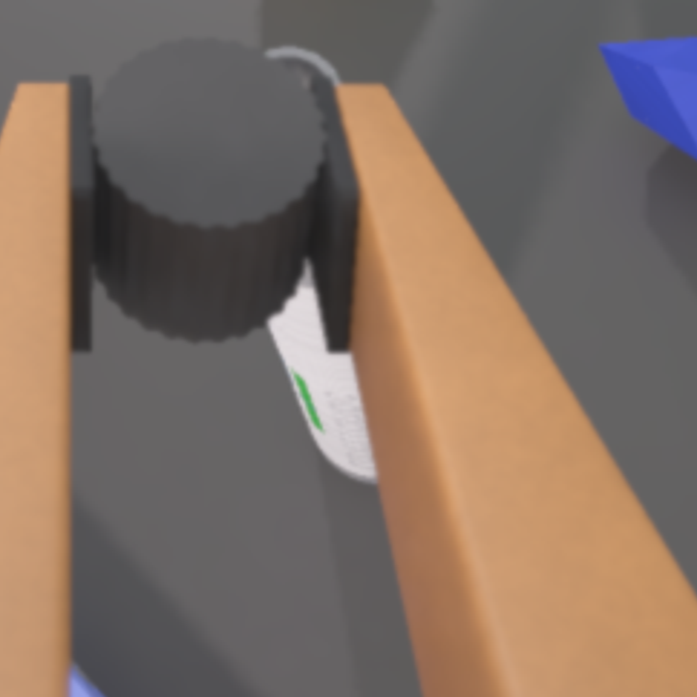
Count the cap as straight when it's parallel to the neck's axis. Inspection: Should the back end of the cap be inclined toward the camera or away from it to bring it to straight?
The back end should be inclined 9° toward the camera.
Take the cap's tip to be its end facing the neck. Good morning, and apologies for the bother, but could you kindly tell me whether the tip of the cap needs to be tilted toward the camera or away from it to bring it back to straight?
Away
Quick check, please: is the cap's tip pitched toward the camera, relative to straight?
Yes
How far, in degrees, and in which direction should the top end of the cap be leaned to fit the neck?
15° to the left
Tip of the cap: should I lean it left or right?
Right.
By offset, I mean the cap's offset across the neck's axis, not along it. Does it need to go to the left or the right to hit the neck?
right
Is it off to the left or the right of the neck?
left
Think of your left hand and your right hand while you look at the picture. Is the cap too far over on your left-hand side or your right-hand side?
It's too far over on the left-hand side.
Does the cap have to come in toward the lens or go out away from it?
out
